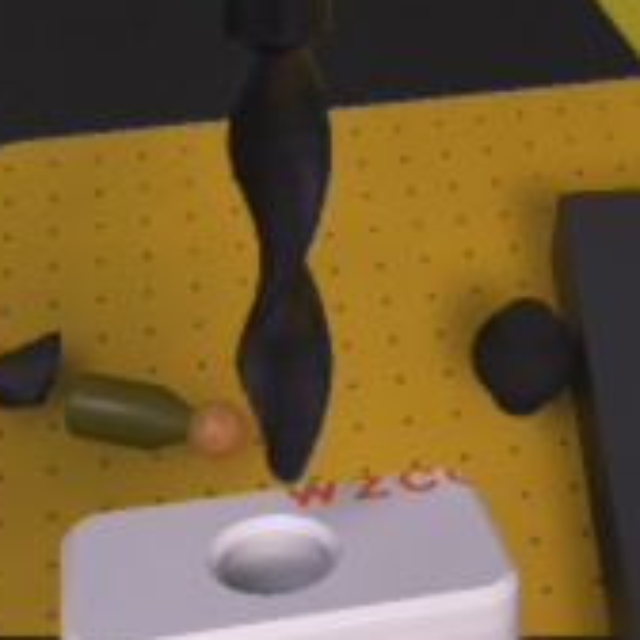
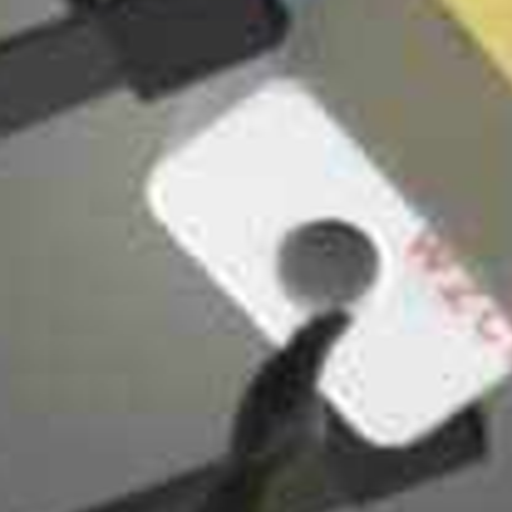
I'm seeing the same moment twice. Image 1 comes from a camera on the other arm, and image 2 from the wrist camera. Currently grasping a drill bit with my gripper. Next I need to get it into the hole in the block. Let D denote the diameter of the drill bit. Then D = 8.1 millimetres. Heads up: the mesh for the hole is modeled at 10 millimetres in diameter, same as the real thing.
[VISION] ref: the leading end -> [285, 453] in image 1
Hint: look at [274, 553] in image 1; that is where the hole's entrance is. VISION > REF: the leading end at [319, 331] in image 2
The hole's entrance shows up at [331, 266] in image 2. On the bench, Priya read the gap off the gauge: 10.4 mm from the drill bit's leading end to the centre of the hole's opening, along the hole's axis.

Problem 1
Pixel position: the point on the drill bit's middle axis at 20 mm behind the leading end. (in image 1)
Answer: [281, 253]

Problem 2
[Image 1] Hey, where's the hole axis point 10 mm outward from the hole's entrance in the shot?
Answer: [271, 454]

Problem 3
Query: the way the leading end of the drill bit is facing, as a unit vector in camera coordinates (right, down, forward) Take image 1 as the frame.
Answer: [-0.04, 0.89, 0.45]

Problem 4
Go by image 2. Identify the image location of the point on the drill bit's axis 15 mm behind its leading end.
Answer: [278, 427]

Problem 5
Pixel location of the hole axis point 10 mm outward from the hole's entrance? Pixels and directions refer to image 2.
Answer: [318, 315]

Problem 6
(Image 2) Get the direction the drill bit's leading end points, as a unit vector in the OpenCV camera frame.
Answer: [0.16, -0.42, 0.89]

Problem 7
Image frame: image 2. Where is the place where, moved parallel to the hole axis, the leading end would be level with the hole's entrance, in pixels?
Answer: [332, 279]

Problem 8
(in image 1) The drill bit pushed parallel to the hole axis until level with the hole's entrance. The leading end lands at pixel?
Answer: [289, 557]

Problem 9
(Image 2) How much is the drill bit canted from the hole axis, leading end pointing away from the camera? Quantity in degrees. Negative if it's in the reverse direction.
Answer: -6

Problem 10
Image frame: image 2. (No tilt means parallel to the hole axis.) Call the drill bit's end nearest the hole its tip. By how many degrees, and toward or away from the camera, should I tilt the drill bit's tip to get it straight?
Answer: 6 degrees, away from the camera.

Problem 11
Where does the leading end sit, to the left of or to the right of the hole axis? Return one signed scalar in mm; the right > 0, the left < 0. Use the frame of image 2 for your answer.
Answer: +0.4

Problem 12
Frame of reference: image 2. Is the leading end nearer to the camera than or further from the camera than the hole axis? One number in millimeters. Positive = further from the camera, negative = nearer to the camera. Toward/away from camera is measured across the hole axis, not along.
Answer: +1.4

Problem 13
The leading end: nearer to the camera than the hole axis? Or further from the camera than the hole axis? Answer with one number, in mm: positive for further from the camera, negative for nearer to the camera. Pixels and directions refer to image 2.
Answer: +1.4

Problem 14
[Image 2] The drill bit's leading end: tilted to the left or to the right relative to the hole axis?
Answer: right

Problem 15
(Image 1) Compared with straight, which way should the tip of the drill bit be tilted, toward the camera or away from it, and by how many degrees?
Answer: Toward the camera, 8°

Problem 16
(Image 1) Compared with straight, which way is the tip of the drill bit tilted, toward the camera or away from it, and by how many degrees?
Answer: Away from the camera, 8°
